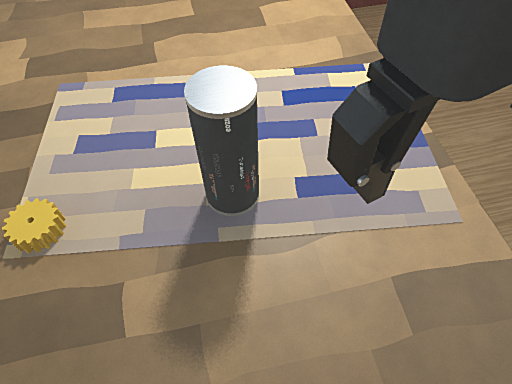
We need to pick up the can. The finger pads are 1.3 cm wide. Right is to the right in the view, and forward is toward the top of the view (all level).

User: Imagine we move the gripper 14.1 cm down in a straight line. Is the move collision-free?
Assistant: Yes
